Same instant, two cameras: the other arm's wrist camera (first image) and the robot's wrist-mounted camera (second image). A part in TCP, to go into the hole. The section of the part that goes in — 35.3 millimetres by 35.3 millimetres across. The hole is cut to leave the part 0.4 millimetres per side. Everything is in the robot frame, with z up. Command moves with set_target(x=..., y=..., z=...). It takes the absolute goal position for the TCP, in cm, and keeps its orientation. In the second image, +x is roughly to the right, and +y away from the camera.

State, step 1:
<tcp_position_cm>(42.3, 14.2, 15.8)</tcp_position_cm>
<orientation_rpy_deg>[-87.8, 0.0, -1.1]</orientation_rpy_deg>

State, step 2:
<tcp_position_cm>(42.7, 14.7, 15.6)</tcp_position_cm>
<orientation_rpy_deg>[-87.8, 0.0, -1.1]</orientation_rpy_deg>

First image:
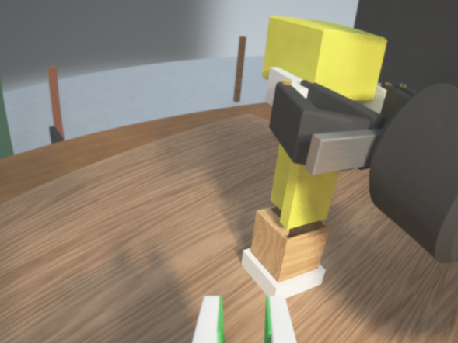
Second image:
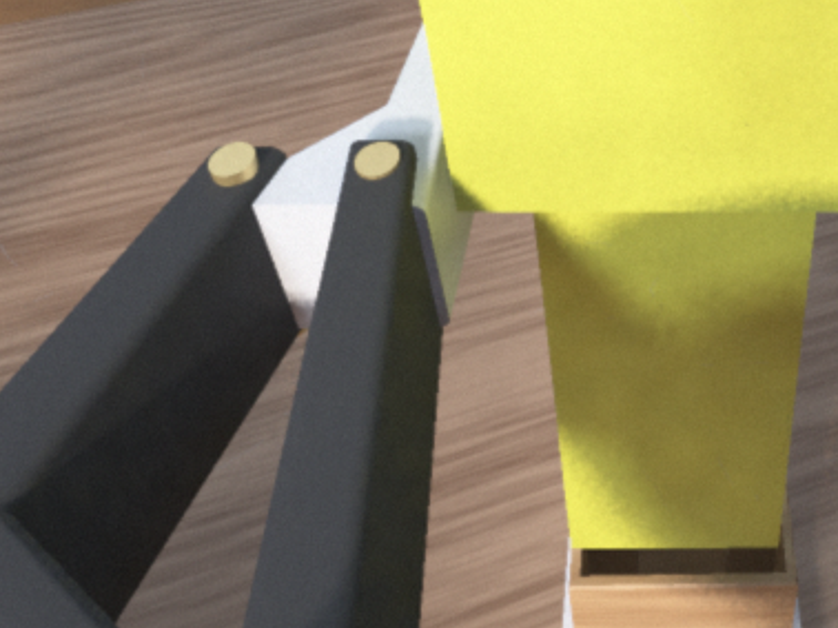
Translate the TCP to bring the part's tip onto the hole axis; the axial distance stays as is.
set_target(x=42.8, y=14.6, z=15.6)
